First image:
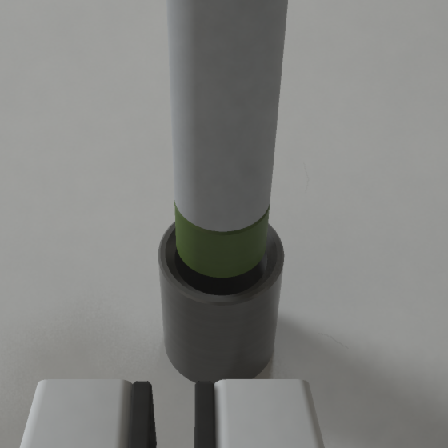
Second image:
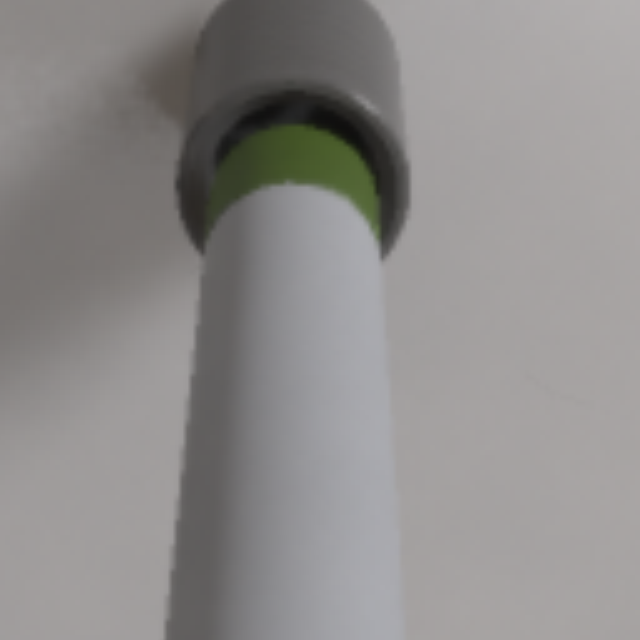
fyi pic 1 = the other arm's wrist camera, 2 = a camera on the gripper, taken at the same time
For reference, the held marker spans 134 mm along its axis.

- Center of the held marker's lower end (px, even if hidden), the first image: x=221, y=244
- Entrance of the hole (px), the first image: x=221, y=251
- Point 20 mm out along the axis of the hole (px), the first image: x=222, y=175
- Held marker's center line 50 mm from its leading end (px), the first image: x=226, y=12
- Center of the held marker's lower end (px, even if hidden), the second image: x=293, y=203
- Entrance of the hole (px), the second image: x=293, y=194
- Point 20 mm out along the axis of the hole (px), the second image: x=291, y=293
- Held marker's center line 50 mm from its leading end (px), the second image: x=287, y=499
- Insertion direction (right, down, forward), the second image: [0.00, -0.68, 0.74]
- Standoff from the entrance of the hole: 2 mm
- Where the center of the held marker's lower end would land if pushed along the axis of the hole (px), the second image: x=293, y=194
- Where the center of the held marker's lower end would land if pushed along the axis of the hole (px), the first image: x=220, y=251

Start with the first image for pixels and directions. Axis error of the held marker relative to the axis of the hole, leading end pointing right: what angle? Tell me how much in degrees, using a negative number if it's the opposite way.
0
